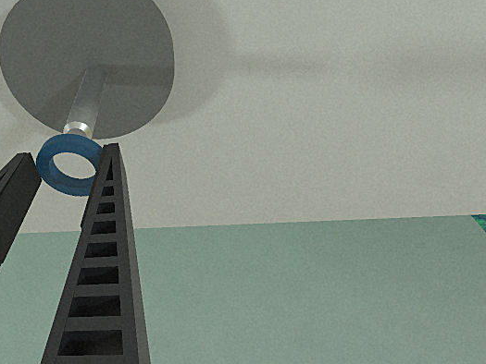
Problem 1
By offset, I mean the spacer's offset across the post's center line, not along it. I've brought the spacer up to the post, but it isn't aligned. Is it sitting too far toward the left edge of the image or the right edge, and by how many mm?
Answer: The right edge, 2.8 mm

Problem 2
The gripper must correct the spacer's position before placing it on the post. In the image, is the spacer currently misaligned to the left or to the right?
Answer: To the right

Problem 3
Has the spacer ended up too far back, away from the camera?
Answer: No

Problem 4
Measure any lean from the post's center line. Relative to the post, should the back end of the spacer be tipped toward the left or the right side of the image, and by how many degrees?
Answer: Toward the right side, 4 degrees

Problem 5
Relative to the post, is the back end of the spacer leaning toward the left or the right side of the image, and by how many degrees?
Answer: Toward the left side, 4 degrees

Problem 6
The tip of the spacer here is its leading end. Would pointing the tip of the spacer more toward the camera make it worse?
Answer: Yes

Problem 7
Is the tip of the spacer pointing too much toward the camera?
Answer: Yes

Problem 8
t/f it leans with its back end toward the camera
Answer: false
